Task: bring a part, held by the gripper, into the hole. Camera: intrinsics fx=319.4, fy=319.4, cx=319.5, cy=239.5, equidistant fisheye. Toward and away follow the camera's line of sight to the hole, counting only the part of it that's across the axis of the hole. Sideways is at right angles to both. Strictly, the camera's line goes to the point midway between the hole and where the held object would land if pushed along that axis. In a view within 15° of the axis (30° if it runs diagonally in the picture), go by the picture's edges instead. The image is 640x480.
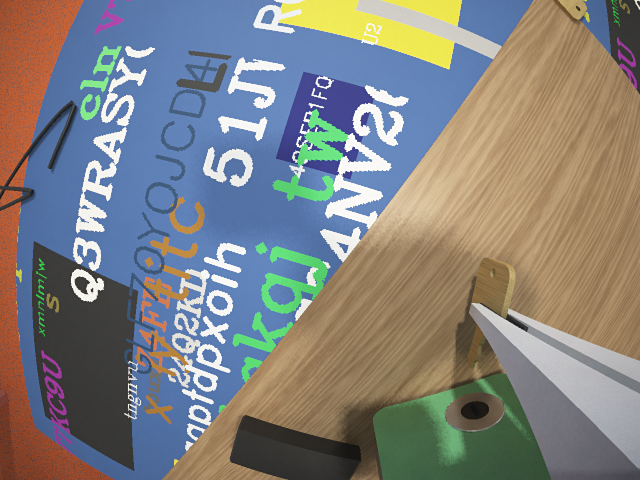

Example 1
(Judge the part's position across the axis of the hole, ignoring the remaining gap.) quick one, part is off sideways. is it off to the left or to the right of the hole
to the left
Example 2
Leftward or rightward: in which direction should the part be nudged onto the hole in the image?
Rightward
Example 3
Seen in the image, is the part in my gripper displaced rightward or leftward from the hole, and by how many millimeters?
Leftward, 1.2 mm
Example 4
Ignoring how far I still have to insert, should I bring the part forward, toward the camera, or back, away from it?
I should bring it forward.
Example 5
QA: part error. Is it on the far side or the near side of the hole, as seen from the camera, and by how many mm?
Far side, 2.7 mm
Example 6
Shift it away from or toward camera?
Toward
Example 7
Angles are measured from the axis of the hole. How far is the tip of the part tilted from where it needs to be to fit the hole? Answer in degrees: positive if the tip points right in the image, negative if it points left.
-20°
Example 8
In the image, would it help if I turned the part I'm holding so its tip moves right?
Yes
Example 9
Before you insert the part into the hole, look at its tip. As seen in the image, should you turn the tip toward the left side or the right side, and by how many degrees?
The right side, 20 degrees
